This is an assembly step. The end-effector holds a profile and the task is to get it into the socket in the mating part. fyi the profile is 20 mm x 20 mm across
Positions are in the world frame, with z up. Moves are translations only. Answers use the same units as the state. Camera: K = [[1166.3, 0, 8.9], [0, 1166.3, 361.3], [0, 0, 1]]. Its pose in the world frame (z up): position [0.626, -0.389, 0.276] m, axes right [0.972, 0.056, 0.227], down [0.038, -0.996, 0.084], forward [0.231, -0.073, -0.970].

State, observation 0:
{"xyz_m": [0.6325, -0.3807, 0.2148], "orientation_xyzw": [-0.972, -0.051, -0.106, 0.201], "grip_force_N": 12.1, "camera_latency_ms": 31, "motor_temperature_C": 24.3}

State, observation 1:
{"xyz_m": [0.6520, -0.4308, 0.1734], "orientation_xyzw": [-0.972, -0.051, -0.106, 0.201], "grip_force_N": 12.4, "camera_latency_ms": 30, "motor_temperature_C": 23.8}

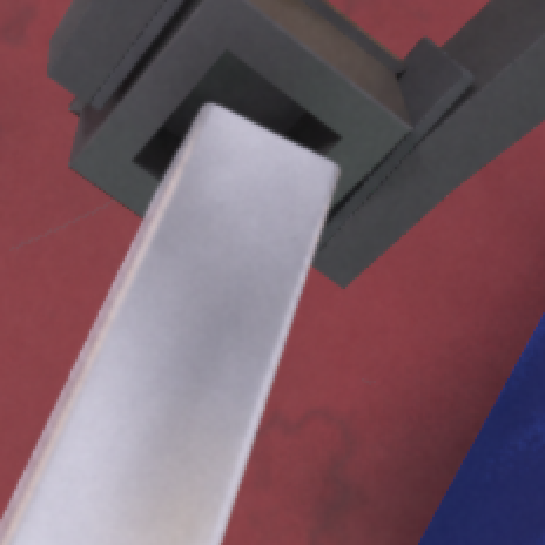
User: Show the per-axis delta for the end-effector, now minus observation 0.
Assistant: [0.0195, -0.0501, -0.0414]

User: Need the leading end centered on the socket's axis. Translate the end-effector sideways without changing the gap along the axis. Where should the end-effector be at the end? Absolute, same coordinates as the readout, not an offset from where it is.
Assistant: [0.6514, -0.4313, 0.1729]
